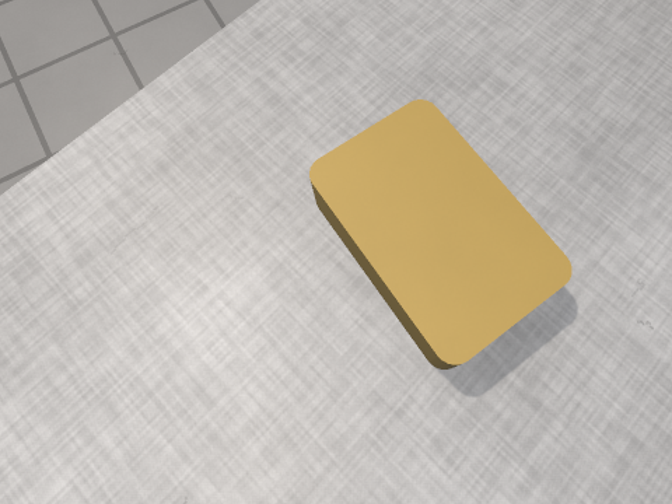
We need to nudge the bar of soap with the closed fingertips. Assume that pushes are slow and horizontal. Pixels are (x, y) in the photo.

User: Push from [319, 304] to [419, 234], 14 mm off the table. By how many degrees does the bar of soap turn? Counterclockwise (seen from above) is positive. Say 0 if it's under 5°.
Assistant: 0
